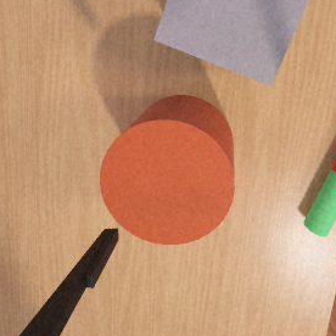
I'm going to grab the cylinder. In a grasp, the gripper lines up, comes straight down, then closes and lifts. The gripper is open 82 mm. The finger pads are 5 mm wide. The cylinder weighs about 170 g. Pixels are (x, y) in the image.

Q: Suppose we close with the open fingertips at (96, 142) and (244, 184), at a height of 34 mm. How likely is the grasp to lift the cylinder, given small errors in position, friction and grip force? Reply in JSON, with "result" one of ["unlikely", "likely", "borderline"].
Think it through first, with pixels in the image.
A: Way in: clear.
The fingers overlap it by 26 mm from their tips.
Width at the pads: 62 mm
Once gripped, the pads press on it head-on.
Weight: about 170 g
Center of mass: (176, 162), 1 mm horizontally from the middle of where it's gripped
The pads can hold that.
Answer: {"result": "likely"}
